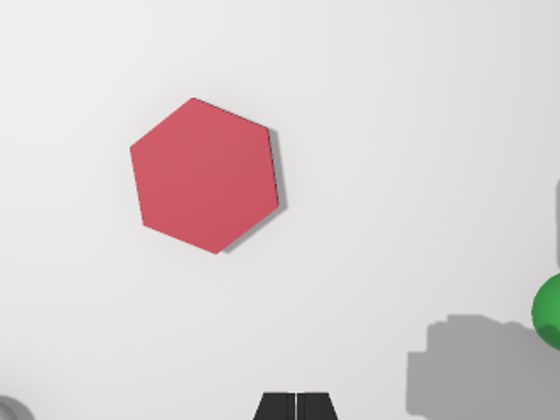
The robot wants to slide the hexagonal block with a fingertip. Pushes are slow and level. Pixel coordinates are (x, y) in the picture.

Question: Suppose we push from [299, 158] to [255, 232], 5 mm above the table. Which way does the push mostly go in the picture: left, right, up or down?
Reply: down

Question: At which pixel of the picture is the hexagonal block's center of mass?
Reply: [206, 176]

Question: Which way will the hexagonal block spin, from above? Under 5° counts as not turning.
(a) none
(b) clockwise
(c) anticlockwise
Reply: b
